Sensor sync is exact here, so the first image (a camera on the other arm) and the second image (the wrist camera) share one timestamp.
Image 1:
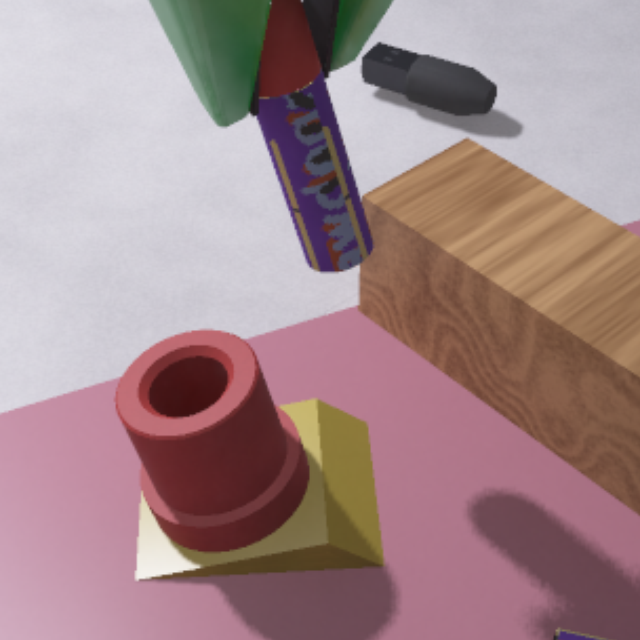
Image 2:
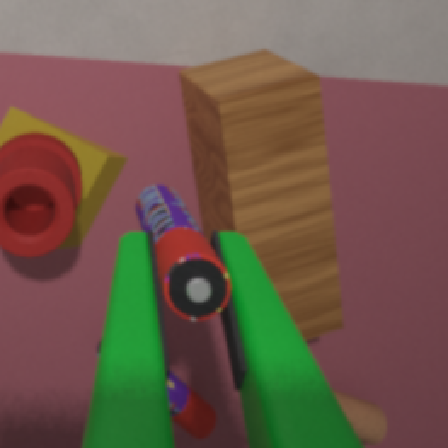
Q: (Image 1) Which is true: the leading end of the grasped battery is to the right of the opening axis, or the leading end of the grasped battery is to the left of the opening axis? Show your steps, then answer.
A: Tip at (340, 253), opening at (185, 380)
Gap along the axis ≈ 3.9 mm
Pushed straight in, it lands at (345, 272)
Its miss has a component of 186.6 px to the right
Scale that way ≈ 6.79 px/mm
Offset = 186.6 / 6.79 = 27.5 mm
Answer: right

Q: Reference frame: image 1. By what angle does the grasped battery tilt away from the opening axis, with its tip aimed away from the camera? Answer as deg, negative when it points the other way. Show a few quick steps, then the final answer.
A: Tip at (340, 253)
30 mm back along its center line: (284, 77)
If it were straight, that would be at (294, 85)
The difference has a component of 11.4 px further from the camera
At about 3.97 px/mm, that's 11.4 / 3.97 = 2.9 mm
Its back end leans asin(2.9 / 30) = 6° that way, so its tip points nearer to the camera
Answer: -6

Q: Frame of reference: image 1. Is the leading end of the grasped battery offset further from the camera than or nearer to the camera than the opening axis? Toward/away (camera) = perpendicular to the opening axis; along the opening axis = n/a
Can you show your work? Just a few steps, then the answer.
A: Image 1: tip at (340, 253), opening at (185, 380)
Image 2: tip at (158, 207), opening at (29, 213)
Let g be the gap along the axis, d the offset away from image 1's camera, and s the offset to the right in image 1
s ≈ 27.5 mm
In image 1 it looks 8.4 mm out along the axis: 0.73 g + 0.68 d - 0.07 s = 8.4
In image 2 it looks -5.6 mm out along the axis: 0.38 g - 0.92 d + 0.11 s = -5.6
Solving: g = 3.9 mm, d = 11.0 mm
Answer: further

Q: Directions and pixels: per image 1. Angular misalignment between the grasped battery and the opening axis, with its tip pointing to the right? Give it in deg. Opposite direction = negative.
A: +1

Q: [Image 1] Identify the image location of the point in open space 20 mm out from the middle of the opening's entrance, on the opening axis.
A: (141, 278)

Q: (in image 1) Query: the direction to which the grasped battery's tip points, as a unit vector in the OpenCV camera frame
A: [0.25, 0.77, 0.59]

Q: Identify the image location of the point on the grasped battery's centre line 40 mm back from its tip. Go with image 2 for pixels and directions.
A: (192, 278)

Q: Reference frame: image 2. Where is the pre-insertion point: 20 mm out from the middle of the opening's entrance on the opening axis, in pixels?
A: (22, 252)

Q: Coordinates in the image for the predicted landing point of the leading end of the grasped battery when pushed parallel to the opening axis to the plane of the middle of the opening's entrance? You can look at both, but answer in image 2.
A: (156, 201)

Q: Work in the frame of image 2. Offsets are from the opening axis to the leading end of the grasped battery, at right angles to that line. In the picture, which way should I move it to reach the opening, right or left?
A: left

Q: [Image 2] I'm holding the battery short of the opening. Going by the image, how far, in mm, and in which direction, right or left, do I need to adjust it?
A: 29.6 mm, left
